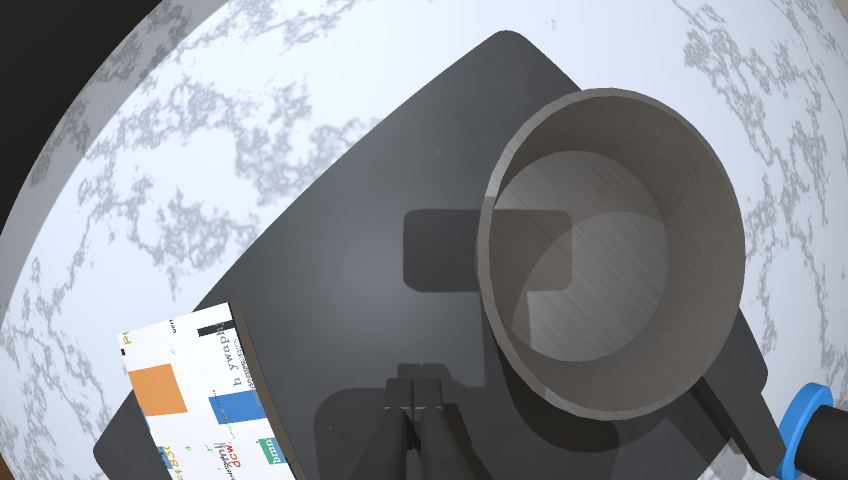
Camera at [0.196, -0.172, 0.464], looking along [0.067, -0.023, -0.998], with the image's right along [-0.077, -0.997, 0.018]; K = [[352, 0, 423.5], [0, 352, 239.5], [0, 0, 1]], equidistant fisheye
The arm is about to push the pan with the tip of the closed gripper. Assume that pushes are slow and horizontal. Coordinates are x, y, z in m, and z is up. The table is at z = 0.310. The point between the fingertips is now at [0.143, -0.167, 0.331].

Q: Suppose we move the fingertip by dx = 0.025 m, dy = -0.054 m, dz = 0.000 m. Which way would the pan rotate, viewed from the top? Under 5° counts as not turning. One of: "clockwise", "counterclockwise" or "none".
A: none
